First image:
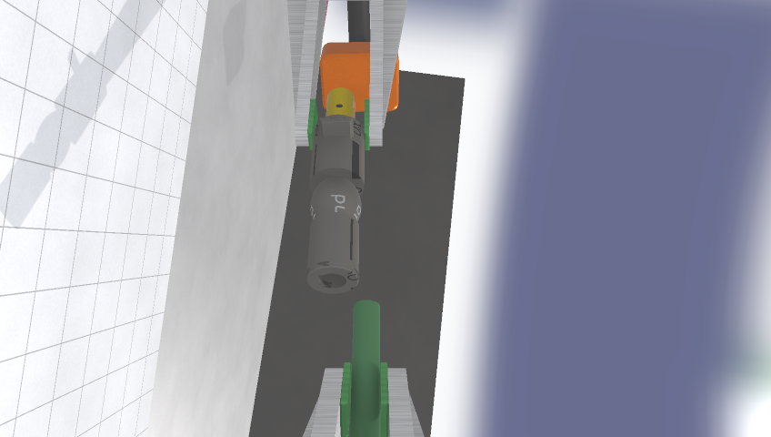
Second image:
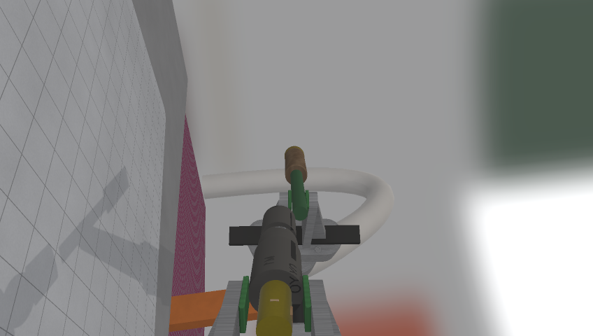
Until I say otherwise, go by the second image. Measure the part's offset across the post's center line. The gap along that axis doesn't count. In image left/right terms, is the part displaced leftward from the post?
Yes
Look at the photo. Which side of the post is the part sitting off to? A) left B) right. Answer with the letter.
A
